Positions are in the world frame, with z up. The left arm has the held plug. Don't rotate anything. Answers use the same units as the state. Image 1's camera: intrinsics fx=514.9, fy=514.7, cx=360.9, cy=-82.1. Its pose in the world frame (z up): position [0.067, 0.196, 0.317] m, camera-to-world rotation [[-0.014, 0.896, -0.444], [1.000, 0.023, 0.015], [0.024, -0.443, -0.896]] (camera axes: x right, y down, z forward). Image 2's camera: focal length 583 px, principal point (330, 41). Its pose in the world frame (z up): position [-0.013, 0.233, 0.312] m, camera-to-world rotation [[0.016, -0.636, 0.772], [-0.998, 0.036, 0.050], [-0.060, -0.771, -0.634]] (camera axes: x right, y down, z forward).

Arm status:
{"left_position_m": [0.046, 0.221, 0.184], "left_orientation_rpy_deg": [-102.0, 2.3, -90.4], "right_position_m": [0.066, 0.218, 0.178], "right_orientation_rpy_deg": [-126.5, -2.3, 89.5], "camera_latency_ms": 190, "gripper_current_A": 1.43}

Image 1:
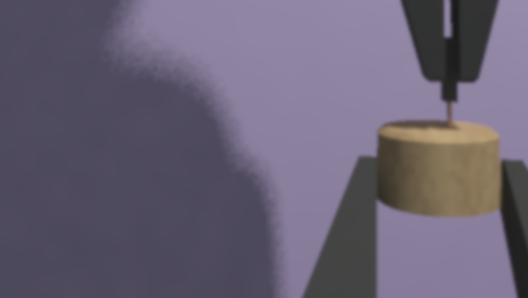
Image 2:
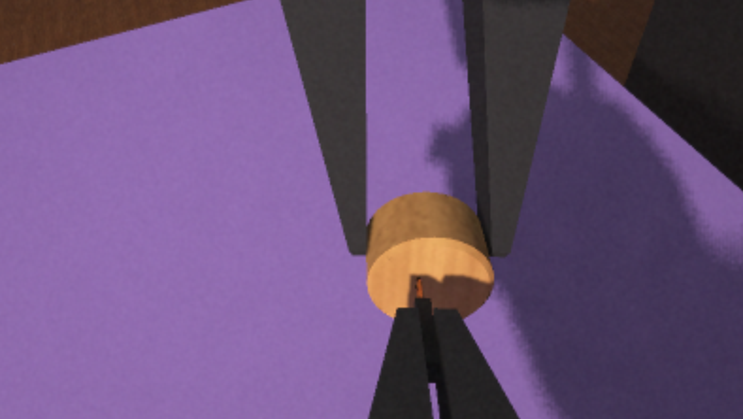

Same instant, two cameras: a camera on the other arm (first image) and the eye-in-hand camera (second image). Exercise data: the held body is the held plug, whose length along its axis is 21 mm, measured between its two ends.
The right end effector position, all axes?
[0.066, 0.218, 0.178]

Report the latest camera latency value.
190 ms
